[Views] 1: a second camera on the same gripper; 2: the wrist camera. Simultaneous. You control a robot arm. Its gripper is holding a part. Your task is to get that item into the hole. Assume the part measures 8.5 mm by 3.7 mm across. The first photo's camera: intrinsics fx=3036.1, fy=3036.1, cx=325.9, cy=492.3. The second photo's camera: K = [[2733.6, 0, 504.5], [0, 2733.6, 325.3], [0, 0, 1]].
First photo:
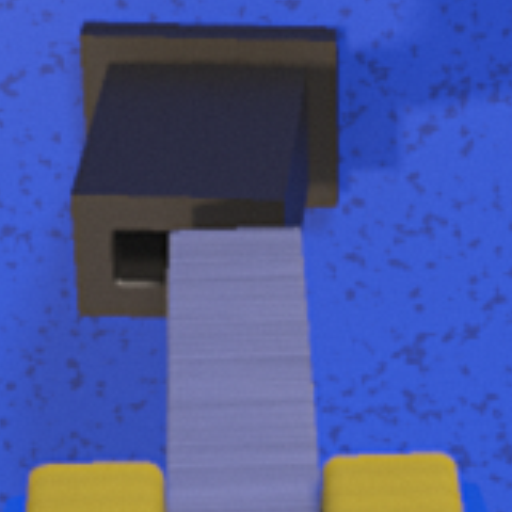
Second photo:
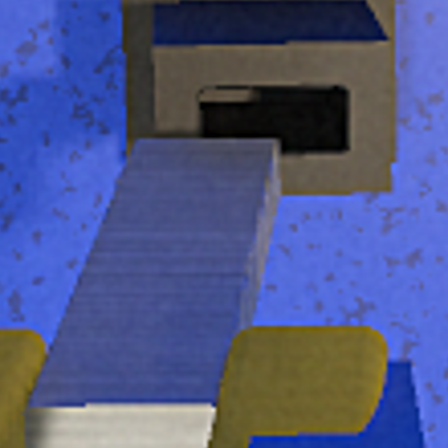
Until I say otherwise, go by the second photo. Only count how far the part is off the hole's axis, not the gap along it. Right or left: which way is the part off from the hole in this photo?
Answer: It's off to the left.
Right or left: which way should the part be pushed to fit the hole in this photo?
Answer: It should be pushed to the right.
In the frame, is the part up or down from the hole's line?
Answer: It's down from the line in the frame.
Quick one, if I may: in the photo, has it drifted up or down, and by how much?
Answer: Down, 2.2 mm
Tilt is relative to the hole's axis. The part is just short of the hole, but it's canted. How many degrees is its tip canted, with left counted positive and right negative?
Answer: -6.5°
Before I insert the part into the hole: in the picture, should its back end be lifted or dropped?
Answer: Lifted
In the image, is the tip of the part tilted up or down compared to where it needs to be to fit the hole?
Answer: up
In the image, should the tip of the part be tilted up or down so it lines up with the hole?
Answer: down
